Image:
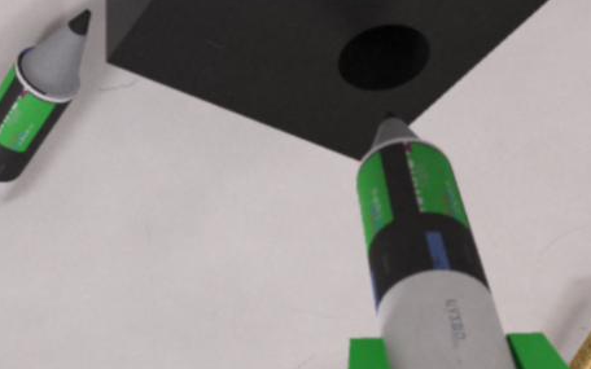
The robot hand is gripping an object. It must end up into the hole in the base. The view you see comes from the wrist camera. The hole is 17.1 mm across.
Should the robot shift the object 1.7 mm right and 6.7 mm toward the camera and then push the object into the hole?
Not yet. Tilt the object's tail end 17.3° away from the camera, pivoting on its leading end. Then make that move, and push it straight in.

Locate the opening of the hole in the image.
x=383, y=58

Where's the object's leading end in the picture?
x=389, y=114

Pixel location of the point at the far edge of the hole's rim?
x=391, y=88

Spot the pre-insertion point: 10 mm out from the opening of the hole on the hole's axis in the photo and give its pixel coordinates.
x=394, y=97

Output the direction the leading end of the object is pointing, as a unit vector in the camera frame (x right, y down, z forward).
[0.06, -0.52, 0.85]

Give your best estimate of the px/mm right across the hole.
5.5

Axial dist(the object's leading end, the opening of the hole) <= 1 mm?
no

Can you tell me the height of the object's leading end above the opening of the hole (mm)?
7.8

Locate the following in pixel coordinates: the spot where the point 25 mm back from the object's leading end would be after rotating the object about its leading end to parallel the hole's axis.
x=418, y=223

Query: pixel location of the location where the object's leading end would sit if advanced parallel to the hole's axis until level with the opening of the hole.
x=381, y=84
